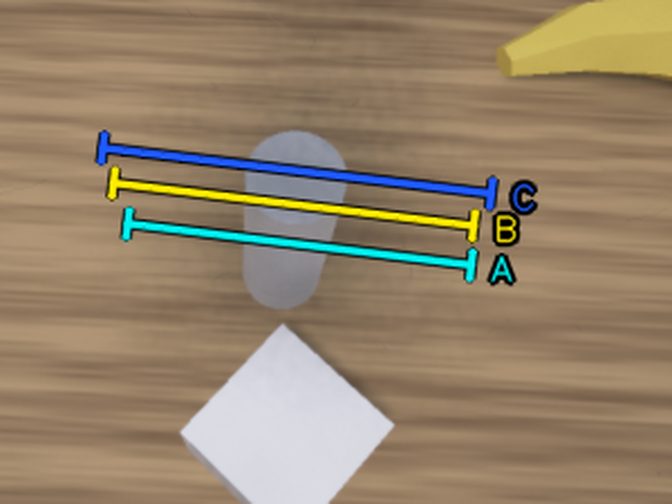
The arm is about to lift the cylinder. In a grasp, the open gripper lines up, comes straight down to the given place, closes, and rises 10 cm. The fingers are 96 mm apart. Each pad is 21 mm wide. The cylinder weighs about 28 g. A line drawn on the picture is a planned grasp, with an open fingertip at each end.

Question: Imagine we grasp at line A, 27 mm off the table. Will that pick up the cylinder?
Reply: Yes
